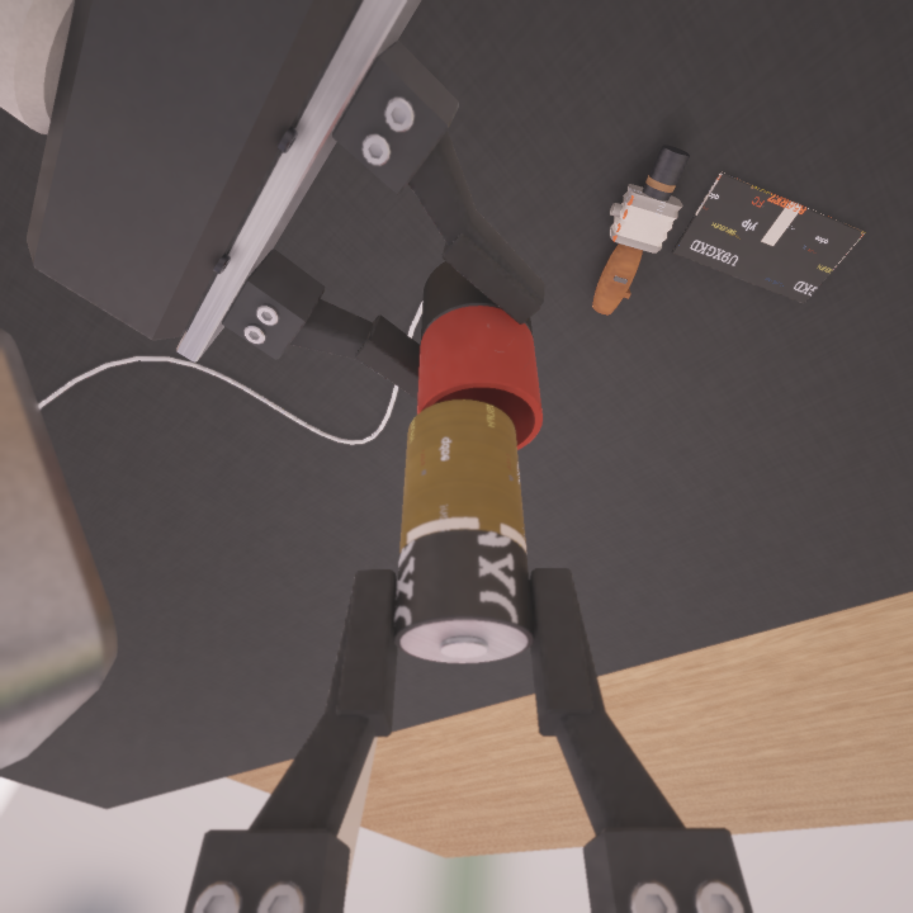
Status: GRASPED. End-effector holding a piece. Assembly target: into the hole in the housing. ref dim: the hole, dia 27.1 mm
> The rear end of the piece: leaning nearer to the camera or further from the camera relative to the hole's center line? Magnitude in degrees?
Nearer, 3°
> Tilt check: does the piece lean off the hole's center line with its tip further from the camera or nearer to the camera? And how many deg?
Further, 3°
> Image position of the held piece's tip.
(461, 435)
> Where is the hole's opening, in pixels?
(479, 424)
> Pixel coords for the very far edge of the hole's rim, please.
(479, 456)
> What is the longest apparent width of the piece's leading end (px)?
107 px
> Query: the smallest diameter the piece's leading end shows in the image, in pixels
69 px
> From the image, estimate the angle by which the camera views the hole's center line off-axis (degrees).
52°
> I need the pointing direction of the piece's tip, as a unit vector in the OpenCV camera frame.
[0.00, -0.79, 0.61]
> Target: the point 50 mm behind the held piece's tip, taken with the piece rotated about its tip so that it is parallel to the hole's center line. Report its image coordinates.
(464, 647)
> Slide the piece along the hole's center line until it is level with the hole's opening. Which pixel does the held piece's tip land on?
(461, 425)
